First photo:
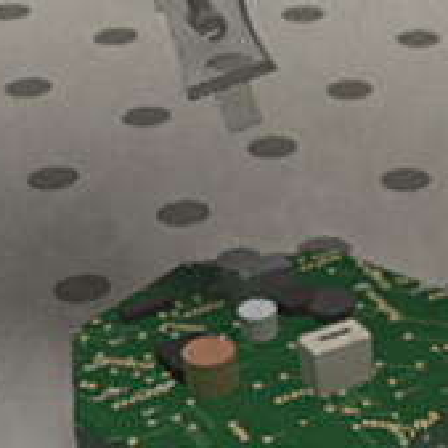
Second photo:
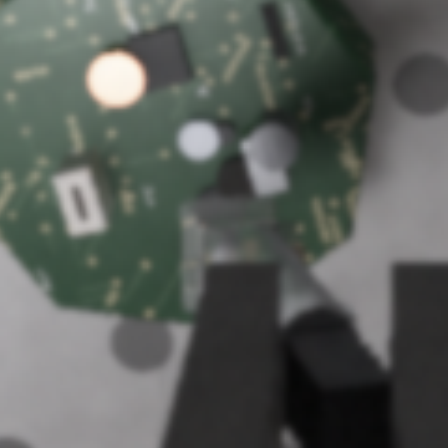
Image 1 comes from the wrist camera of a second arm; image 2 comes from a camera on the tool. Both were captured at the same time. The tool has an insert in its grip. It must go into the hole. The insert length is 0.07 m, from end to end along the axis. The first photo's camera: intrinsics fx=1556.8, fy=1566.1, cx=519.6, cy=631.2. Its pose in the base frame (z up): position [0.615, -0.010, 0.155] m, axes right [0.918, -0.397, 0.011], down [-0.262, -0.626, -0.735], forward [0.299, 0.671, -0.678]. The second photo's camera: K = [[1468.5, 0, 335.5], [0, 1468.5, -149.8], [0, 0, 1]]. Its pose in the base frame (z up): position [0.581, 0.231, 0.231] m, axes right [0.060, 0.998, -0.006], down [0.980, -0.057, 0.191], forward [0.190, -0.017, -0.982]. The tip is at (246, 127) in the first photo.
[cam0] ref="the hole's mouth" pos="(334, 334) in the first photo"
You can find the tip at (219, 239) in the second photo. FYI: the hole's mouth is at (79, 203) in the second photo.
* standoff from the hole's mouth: 0.0235 m
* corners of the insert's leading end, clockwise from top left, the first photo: (228, 132), (262, 120), (264, 121), (229, 134)
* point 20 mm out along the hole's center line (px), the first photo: (324, 212)
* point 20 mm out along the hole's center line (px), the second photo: (53, 267)
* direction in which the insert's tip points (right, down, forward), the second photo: [-0.25, 0.02, 0.97]

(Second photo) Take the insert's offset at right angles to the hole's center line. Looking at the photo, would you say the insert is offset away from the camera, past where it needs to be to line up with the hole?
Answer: No

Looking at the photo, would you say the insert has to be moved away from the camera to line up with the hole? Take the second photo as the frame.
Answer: Yes
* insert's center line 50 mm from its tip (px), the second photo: (306, 359)
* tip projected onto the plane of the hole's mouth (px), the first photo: (262, 268)
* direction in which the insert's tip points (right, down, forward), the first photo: [0.27, 0.81, 0.52]

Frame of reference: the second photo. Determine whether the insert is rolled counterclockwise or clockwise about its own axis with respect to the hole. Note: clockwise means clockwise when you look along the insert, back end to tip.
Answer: clockwise

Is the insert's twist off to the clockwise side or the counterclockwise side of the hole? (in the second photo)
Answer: clockwise
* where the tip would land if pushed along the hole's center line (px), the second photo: (233, 166)

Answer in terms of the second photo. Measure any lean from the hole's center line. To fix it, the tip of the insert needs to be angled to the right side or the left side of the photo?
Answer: It needs to be angled to the right side.
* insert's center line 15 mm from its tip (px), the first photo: (208, 25)
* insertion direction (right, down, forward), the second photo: [0.01, -0.19, 0.98]

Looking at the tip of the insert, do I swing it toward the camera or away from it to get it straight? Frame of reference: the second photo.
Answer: Toward

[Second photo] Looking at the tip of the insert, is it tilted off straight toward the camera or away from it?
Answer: Away

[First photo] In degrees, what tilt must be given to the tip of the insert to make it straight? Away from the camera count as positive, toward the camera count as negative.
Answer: +12°
